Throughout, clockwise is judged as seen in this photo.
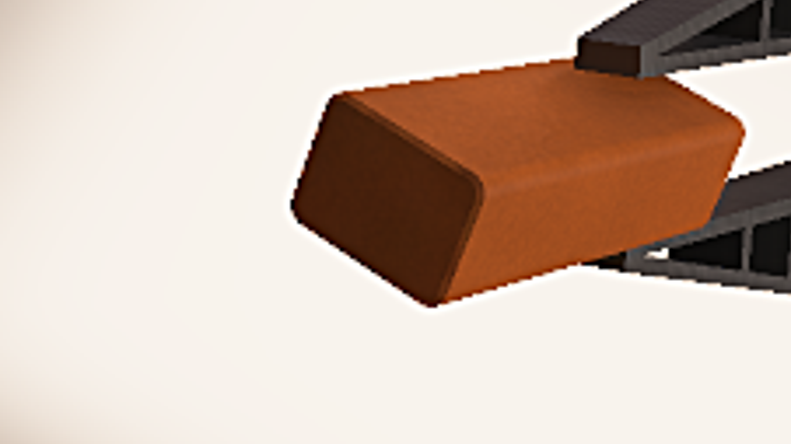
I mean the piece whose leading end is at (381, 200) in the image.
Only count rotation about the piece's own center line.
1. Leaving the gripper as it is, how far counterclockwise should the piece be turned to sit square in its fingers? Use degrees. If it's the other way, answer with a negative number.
20
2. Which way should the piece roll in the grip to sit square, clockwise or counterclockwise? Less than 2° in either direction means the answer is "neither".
counterclockwise
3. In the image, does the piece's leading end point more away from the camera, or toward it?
toward
